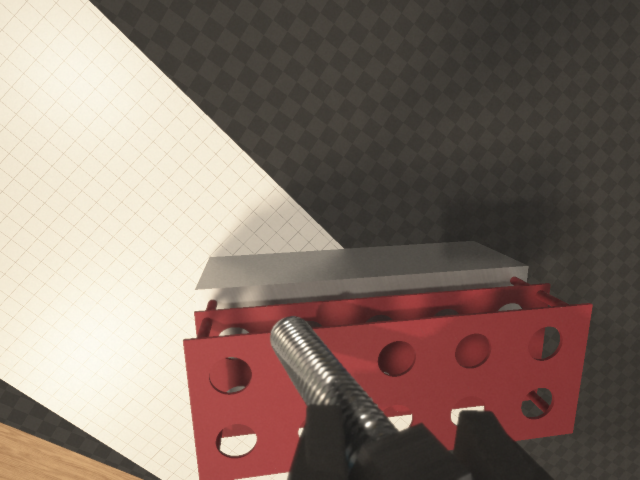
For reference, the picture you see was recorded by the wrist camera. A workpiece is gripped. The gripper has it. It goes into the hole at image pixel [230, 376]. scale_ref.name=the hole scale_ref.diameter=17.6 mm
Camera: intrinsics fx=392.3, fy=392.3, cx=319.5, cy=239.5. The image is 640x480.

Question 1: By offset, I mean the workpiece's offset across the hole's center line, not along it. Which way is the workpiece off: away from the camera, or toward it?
toward
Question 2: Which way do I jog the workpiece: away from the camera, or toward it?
away
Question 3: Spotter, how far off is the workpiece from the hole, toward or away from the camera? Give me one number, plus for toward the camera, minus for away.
+24.9 mm
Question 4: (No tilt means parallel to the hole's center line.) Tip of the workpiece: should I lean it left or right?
Right.
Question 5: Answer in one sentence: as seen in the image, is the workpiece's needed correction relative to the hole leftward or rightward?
Its needed correction is leftward.
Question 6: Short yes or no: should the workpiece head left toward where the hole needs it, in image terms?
Yes
